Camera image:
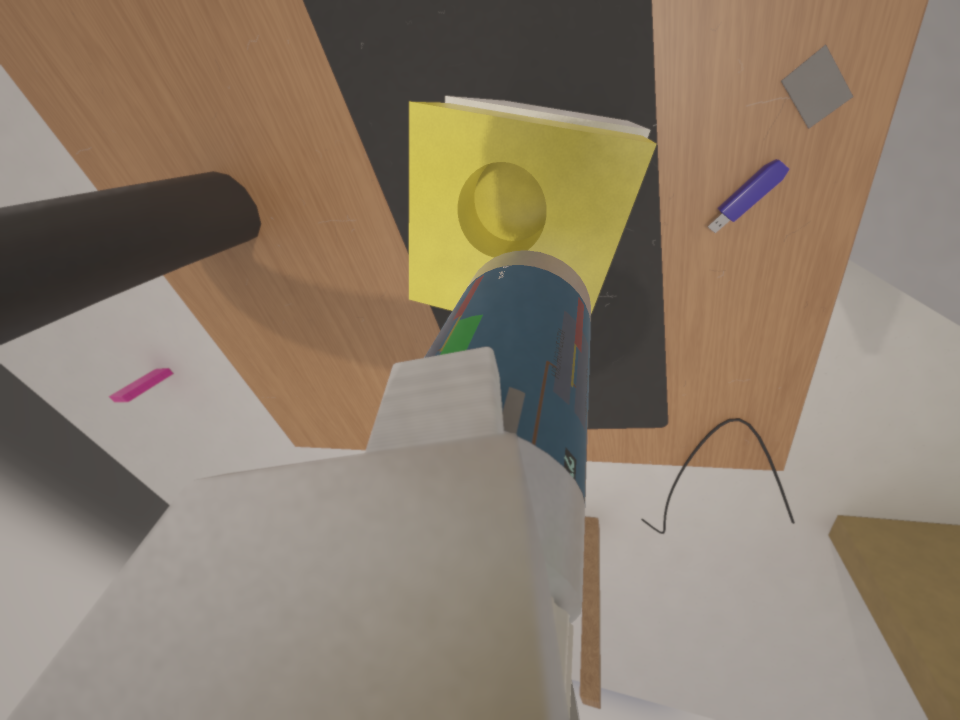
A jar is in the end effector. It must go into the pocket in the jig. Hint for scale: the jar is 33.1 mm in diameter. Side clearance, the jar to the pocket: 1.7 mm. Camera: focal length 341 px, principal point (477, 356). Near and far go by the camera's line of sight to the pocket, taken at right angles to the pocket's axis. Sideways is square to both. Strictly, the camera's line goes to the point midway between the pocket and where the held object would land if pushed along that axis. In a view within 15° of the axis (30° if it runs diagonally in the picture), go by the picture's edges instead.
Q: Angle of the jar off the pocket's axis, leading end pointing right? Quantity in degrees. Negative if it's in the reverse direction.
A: -2
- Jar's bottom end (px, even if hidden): (527, 306)
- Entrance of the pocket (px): (500, 213)
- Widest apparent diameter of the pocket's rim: 97 px
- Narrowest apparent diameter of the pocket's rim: 89 px
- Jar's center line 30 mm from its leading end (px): (504, 380)
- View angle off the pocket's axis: 18°
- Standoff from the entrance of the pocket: 57.7 mm
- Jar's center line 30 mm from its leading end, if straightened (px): (503, 373)
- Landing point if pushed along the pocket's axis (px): (549, 241)
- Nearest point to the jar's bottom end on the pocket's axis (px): (453, 265)
